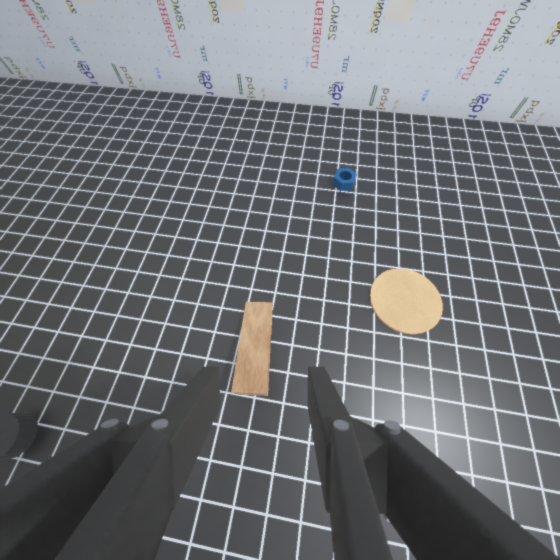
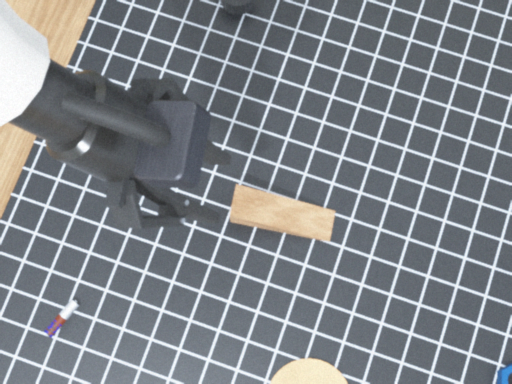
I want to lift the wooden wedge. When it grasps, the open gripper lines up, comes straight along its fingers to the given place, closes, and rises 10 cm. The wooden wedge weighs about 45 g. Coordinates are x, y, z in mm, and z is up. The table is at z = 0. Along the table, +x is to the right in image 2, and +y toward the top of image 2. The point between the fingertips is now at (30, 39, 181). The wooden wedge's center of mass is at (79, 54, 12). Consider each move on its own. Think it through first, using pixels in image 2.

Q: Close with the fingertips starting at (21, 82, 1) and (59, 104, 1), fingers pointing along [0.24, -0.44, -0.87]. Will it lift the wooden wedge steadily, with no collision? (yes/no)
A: Open fingertips: (216, 189) and (251, 170)
Their height above the table: 1 mm
Way in: a finger hits the table at (246, 161).
Answer: no

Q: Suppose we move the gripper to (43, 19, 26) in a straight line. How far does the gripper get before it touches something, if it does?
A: Path of the gripper's tip: (214, 188) to (236, 241)
Height above the table: 181 mm to 26 mm
After 142 mm, a finger hits the wooden wedge at (229, 215).
Answer: About 142 mm

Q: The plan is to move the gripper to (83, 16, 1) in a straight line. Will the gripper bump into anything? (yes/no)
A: Path of the gripper's tip: (214, 188) to (272, 247)
Height above the table: 181 mm to 1 mm
After 156 mm, a finger hits the wooden wedge at (260, 211).
Answer: yes

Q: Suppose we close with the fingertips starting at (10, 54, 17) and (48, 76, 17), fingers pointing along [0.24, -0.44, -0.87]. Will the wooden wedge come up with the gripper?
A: Open fingertips: (205, 210) and (240, 191)
Their height above the table: 17 mm
Way in: a finger hits the wooden wedge at (238, 184).
Answer: No
